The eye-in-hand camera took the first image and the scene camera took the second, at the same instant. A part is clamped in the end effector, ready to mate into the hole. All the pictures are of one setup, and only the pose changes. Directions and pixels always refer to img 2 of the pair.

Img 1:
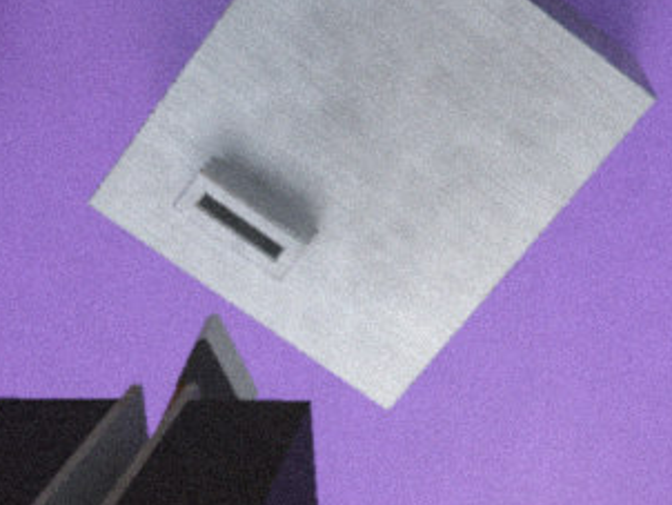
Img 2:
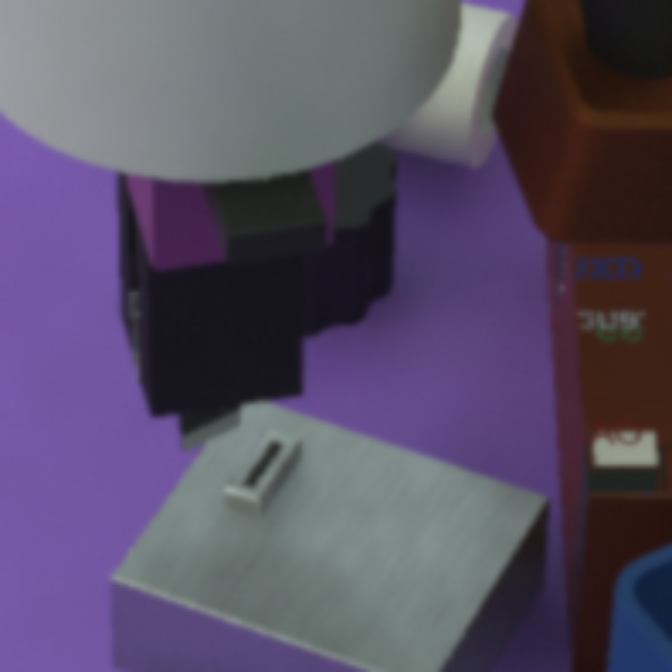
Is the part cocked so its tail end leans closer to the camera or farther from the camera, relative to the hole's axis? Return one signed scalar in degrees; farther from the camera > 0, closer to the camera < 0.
-9
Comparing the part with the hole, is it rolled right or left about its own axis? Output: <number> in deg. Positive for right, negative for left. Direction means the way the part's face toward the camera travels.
-34
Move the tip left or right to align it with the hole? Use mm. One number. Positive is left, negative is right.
-8.3
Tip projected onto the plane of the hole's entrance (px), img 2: [210, 484]
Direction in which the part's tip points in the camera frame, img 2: [0.03, 0.59, 0.81]
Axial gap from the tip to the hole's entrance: 10.5 mm

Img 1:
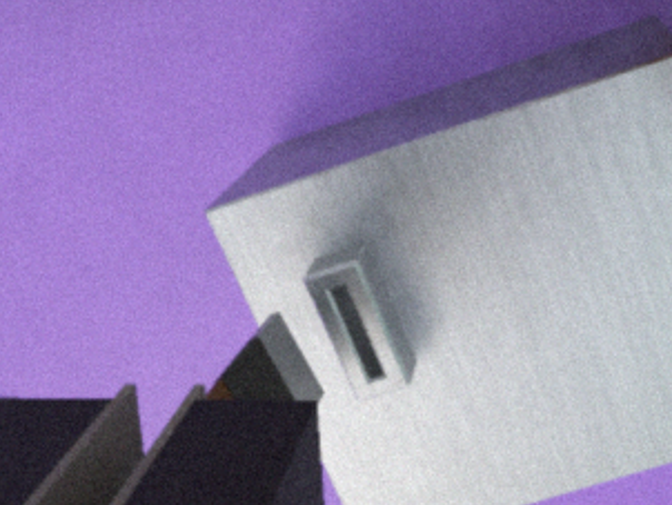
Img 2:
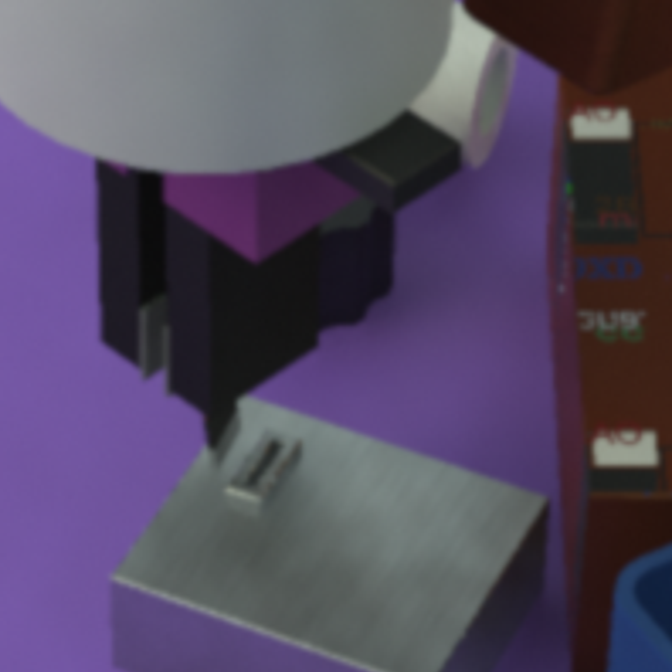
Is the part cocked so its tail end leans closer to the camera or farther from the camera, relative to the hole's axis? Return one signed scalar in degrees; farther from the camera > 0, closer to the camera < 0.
4
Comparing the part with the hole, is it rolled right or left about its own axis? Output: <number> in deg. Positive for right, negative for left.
5
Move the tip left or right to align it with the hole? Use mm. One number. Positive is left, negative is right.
-5.8
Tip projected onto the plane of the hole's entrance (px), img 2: [226, 449]
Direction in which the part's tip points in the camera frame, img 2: [0.16, 0.75, 0.64]
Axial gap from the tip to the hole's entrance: 0.3 mm

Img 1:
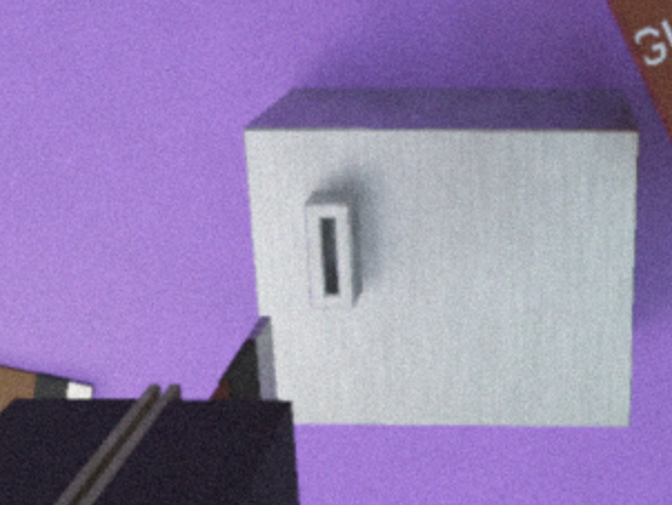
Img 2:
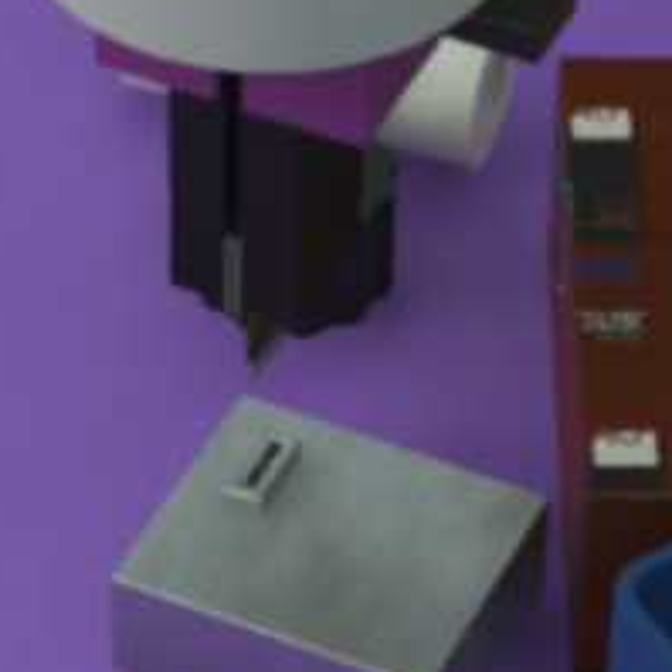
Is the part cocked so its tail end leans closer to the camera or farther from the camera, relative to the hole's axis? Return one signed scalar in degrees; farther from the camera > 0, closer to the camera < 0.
0
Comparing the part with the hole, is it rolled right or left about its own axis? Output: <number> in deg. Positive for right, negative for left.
0
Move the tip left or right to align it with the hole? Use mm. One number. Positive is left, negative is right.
0.0
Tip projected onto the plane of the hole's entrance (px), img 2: [263, 463]
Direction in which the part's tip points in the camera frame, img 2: [0.02, 0.71, 0.70]
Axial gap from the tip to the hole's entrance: 21.6 mm

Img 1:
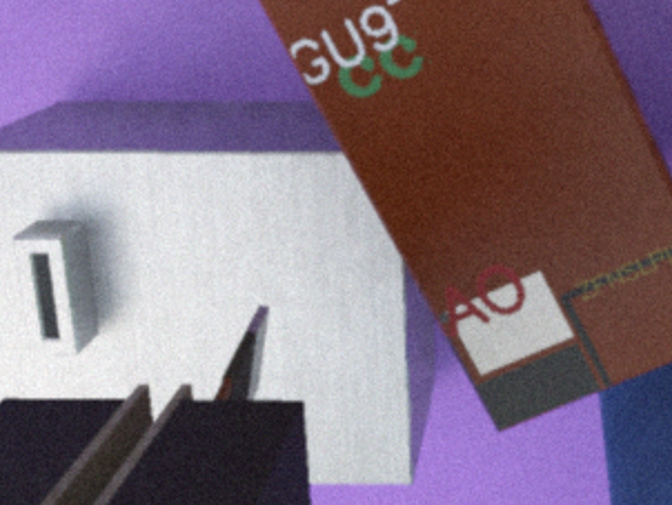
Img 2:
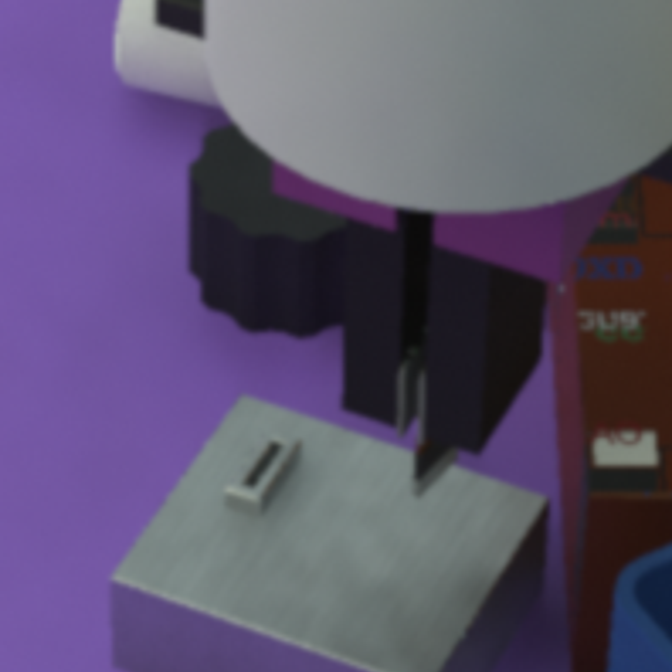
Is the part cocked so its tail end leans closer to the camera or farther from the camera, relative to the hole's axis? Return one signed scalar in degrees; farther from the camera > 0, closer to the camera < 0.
-5
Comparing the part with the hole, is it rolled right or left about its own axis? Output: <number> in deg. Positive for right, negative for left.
-12
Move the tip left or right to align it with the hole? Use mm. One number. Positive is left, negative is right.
26.5
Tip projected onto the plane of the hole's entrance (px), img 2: [433, 519]
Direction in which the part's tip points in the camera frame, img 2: [0.02, 0.64, 0.76]
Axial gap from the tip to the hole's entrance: 9.4 mm

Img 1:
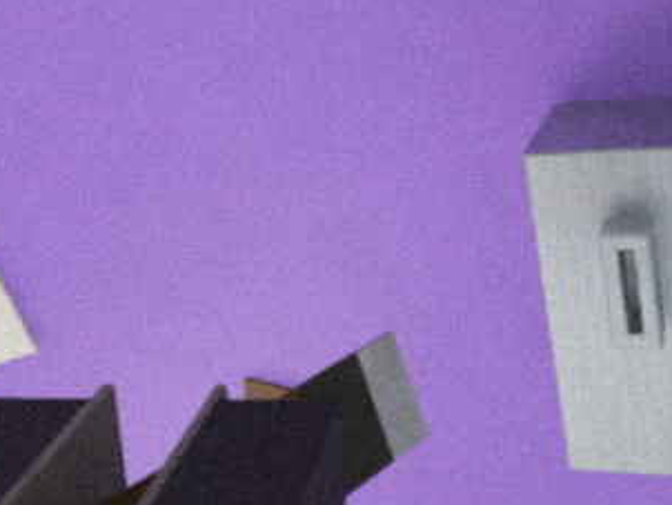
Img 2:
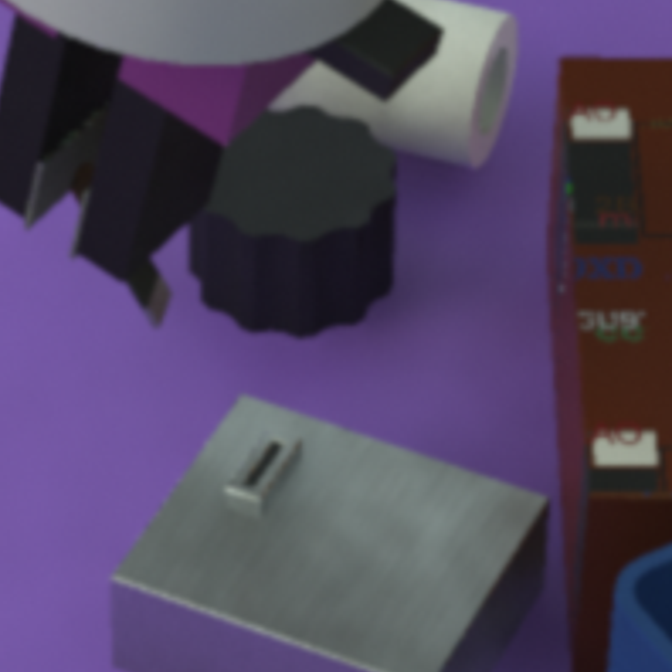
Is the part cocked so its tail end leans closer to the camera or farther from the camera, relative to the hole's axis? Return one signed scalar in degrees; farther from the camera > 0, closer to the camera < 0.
16
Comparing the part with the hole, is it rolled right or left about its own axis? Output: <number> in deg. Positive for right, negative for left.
19
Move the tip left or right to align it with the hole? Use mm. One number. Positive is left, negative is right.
-15.6
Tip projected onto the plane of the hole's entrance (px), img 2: [164, 411]
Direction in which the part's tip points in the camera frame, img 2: [0.49, 0.77, 0.40]
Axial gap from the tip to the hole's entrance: 21.3 mm
